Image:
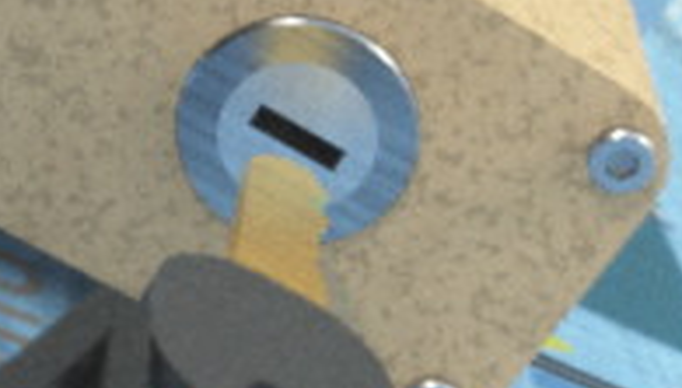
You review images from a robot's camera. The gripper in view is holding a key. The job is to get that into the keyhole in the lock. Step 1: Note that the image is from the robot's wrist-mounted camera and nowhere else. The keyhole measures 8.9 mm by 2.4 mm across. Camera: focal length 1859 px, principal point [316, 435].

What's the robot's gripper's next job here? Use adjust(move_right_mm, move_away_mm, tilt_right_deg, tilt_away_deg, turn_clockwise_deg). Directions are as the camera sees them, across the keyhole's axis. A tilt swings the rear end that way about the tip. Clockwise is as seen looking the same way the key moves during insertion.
adjust(0.2, -0.2, 0, 0, 0)

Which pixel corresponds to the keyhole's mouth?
[297, 138]

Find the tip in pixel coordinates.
[291, 172]

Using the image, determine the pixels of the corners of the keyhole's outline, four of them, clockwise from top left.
[261, 102], [347, 151], [333, 172], [247, 124]

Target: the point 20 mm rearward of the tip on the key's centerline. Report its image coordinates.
[277, 284]

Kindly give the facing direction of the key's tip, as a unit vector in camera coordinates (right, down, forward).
[0.04, -0.55, 0.83]

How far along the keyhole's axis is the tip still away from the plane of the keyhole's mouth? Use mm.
6.7 mm

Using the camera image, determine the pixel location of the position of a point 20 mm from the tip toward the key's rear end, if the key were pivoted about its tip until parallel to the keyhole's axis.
[278, 285]

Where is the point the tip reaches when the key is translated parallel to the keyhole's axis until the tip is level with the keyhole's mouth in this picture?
[295, 139]
